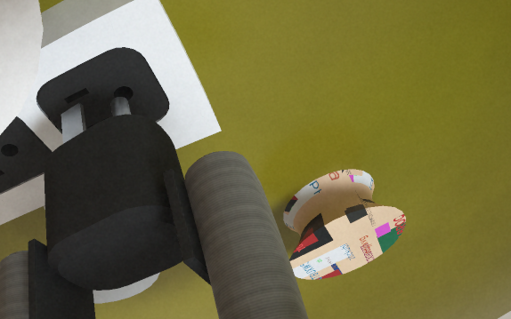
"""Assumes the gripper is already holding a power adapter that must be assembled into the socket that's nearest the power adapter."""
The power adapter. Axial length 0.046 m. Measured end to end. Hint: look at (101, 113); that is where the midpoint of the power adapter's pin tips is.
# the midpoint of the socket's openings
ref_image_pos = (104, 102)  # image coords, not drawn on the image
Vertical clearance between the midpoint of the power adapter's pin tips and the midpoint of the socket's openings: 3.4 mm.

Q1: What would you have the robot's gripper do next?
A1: Turn the power adapter 6.9 degrees clockwise, as seen from its rear end. Shift the power adapter 1.3 mm right and 0.6 mm closer to the camera. Then push it straight in.
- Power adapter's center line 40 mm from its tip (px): (121, 234)
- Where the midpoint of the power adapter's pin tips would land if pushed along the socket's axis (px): (100, 105)
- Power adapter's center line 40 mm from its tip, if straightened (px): (119, 234)
